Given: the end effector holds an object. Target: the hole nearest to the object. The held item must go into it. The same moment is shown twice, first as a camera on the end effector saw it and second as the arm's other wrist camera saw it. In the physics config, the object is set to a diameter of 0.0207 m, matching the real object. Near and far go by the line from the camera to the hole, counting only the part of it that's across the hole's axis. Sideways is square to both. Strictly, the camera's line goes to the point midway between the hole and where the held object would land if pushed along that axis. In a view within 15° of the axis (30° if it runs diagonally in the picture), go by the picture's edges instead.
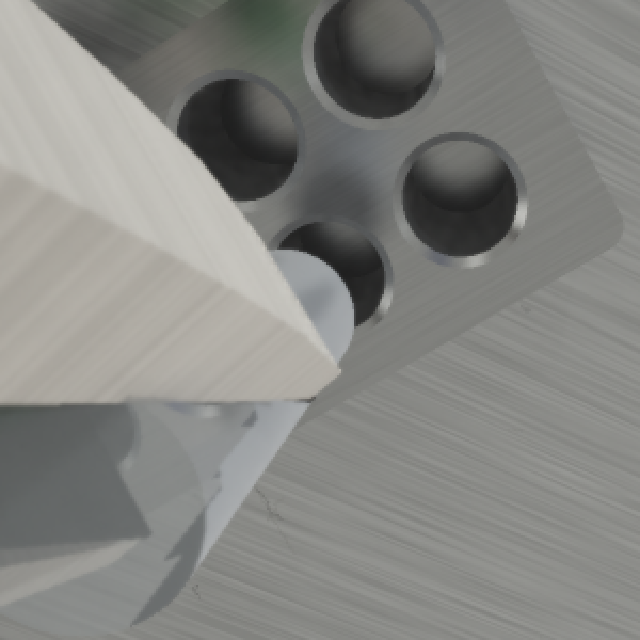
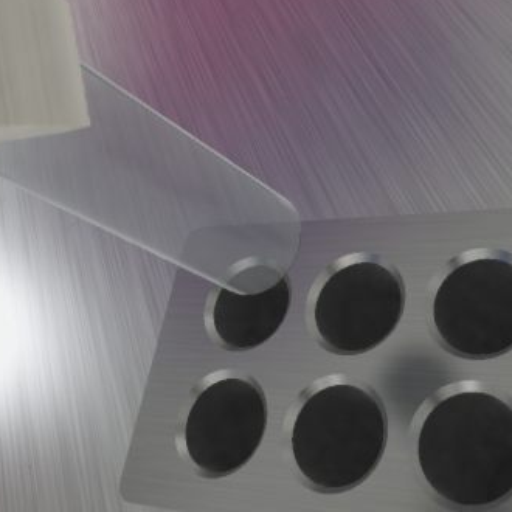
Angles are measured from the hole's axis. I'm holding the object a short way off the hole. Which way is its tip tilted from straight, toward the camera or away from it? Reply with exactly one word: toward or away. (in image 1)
away

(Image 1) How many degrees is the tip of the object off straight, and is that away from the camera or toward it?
5.9°, away from the camera

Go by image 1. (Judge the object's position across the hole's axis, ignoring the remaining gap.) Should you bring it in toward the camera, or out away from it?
Out away from it

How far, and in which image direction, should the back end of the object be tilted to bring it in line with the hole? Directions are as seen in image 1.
4.8° to the right

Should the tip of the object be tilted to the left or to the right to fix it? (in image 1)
The tip should be tilted to the left.

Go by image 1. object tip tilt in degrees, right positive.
4.8

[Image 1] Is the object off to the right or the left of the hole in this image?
The left
